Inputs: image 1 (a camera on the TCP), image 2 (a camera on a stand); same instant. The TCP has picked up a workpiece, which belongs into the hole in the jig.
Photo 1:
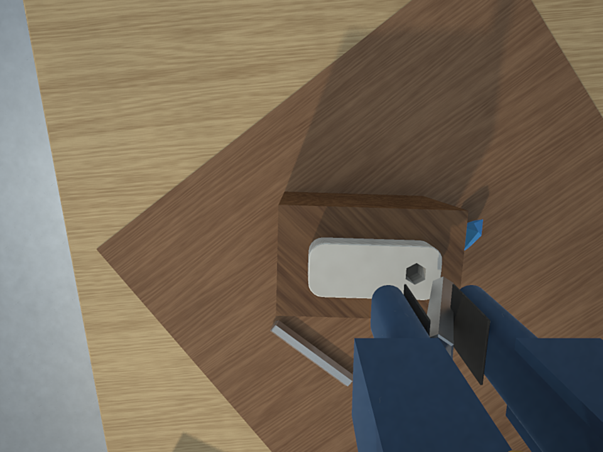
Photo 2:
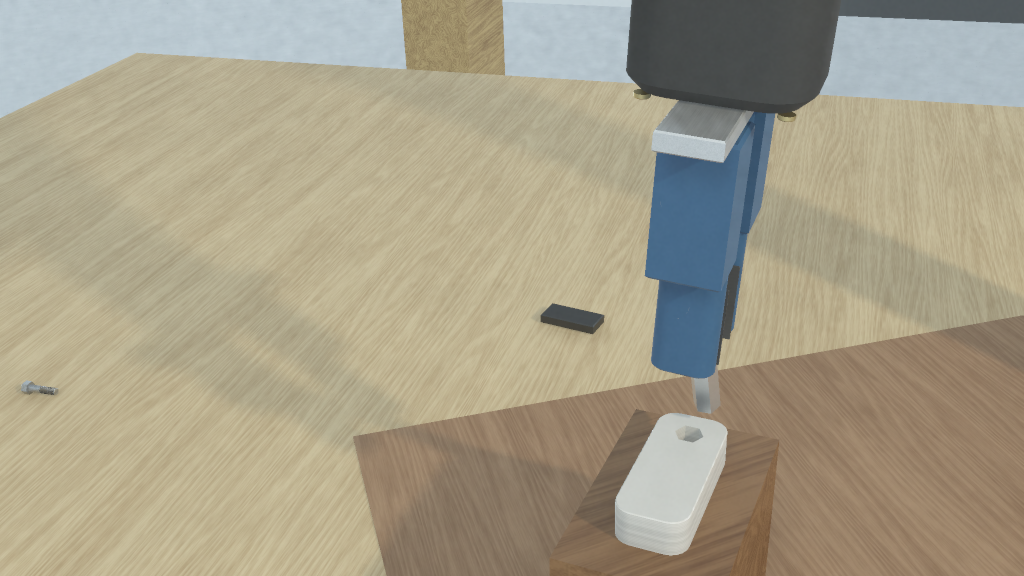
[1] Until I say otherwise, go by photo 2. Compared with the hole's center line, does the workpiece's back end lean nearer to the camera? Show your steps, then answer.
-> If it were straight, the workpiece would be seen about 56° from end-on
It's seen about 36° from end-on
Its back end leans 56 - 36 = 20° nearer to the camera, so its tip points further from the camera
Final answer: Yes
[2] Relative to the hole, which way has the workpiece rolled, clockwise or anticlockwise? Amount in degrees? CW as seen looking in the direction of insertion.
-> 2 degrees anticlockwise
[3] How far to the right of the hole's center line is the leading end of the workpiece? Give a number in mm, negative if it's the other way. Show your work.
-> Tip at [707, 404], hole at [689, 433]
Gap along the axis ≈ 7.1 mm
Pushed straight in, it lands at [706, 420]
Its miss has a component of 16.1 px to the right
Scale that way ≈ 2.86 px/mm
Offset = 16.1 / 2.86 = 5.6 mm
Final answer: 5.6
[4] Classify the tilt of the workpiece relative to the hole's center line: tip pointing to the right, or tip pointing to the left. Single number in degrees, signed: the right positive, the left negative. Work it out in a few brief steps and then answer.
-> Tip at [707, 404]
10 mm back along its center line: [705, 387]
If it were straight, that would be at [708, 380]
The difference has a component of 2.8 px to the left
At about 2.91 px/mm, that's 2.8 / 2.91 = 1.0 mm
Its back end leans asin(1.0 / 10) = 6° that way, so its tip points to the right
Final answer: 6
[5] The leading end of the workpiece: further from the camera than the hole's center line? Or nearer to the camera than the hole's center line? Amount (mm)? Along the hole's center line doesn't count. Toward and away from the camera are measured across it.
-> 9.0 mm further
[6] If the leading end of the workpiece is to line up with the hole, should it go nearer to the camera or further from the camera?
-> Nearer
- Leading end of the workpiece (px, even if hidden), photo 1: [442, 286]
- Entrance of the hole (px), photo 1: [415, 273]
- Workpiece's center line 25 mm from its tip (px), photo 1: [441, 305]
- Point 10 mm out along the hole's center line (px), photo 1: [422, 280]
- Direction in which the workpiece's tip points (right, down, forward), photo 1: [0.35, -0.13, 0.93]
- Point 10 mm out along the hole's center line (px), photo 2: [690, 410]
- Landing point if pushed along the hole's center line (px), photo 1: [437, 281]
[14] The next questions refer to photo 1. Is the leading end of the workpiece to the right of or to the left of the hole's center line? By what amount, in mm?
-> 9.9 mm right
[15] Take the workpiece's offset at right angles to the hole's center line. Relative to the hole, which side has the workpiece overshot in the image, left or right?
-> Right
